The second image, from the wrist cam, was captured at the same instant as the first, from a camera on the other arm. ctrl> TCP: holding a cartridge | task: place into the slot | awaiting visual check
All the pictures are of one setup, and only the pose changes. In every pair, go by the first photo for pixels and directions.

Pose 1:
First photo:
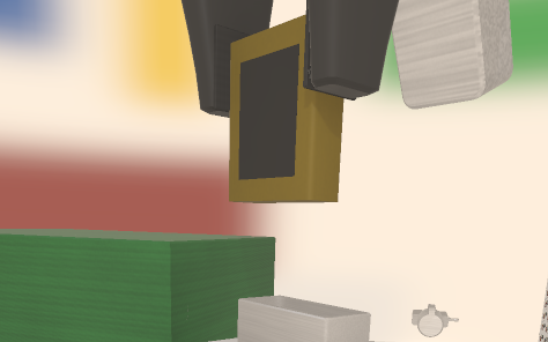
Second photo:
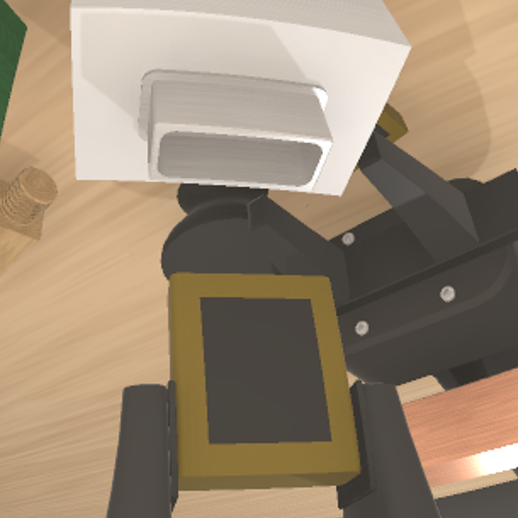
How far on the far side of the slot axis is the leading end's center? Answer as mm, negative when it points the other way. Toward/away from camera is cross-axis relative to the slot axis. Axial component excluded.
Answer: -5.7

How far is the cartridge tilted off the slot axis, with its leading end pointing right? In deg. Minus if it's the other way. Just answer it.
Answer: 0

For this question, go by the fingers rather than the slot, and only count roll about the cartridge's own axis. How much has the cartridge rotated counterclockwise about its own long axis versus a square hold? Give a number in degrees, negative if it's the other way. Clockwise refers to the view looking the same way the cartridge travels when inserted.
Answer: 0

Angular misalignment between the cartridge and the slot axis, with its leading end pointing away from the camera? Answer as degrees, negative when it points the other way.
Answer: 0
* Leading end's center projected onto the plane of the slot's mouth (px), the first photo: (276, 307)

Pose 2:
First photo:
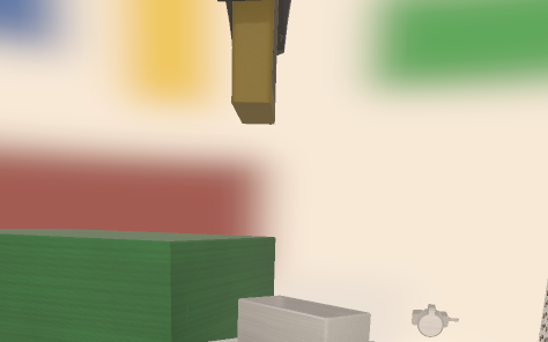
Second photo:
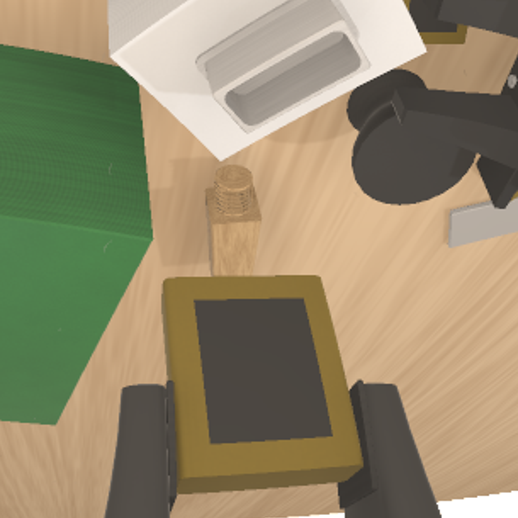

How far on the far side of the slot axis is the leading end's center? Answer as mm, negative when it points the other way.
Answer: 18.9

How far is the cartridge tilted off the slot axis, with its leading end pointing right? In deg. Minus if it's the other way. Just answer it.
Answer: 0

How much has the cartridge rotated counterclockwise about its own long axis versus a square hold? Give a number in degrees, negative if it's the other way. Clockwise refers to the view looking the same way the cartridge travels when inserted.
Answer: 0

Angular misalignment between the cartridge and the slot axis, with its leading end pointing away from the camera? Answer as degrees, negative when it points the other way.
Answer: 0
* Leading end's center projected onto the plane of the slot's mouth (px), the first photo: (251, 294)

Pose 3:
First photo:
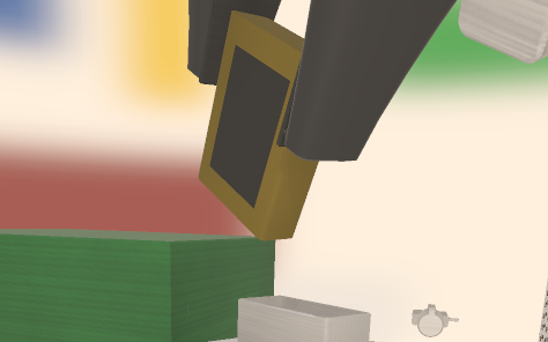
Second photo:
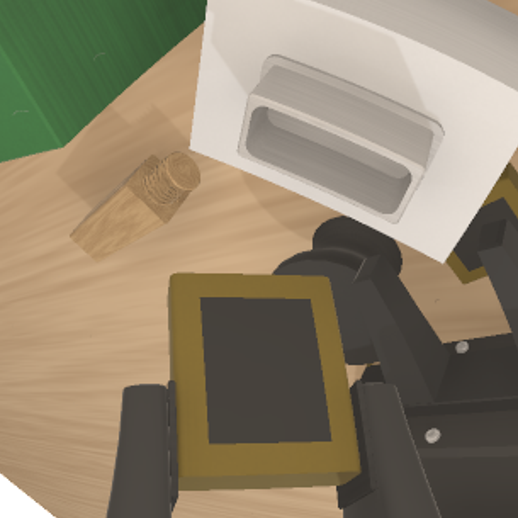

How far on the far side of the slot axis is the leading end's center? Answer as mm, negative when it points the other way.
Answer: -7.4

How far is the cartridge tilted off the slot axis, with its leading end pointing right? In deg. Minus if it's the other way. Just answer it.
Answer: -15

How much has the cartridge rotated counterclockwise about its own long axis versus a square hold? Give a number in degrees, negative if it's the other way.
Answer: 0

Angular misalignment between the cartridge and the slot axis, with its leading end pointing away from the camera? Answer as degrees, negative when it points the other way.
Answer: 26
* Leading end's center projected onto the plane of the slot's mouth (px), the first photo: (241, 308)
